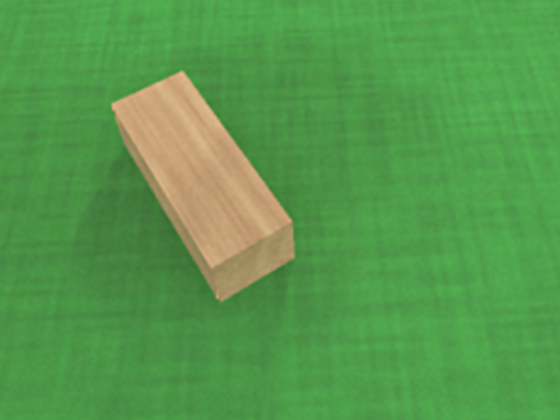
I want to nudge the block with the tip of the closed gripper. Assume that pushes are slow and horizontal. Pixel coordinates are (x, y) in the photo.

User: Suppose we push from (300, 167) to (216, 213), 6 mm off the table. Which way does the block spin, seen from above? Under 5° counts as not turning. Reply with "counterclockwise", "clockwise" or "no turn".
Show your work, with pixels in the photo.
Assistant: In the photo, it goes mostly left.
The center of mass is at (200, 178). Projected to the push's height, it's at (202, 188).
The push's line passes below the center of mass.
Pushing left, below the center of mass, turns it clockwise.
Answer: clockwise
